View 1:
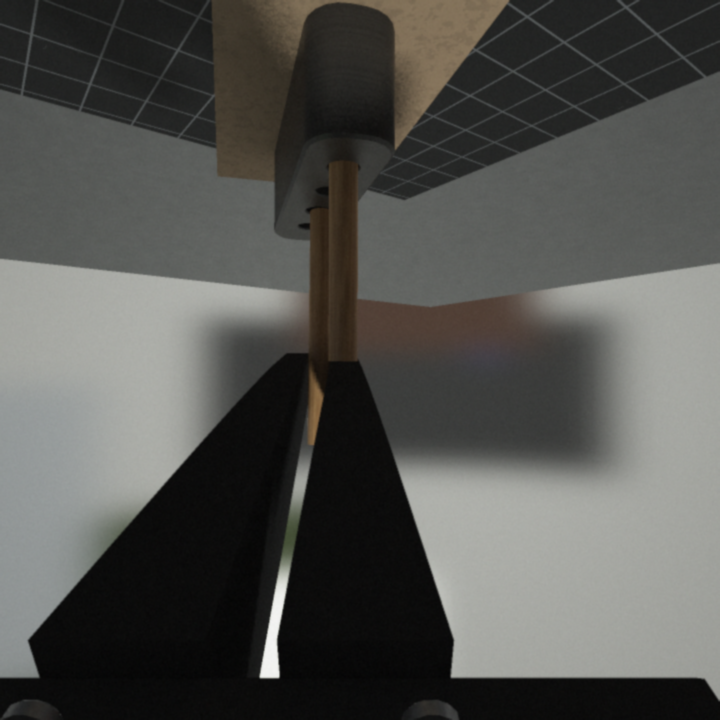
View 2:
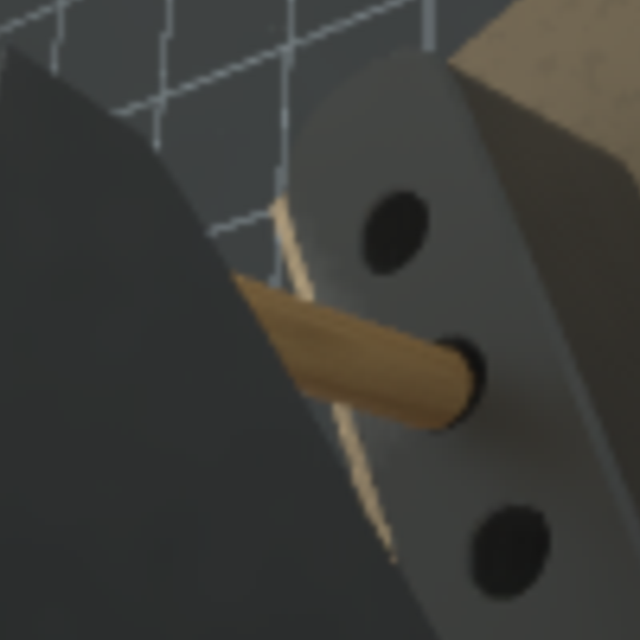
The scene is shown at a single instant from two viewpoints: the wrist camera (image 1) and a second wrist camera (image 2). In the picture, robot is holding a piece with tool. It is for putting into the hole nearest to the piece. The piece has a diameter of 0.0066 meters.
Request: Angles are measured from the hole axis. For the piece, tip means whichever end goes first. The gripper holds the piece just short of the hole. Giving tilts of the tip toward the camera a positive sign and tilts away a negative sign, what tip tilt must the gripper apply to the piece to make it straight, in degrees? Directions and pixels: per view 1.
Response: +6°
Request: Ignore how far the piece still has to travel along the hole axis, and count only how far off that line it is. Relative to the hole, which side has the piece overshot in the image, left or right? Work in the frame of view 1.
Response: Right
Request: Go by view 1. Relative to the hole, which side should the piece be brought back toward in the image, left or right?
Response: Left
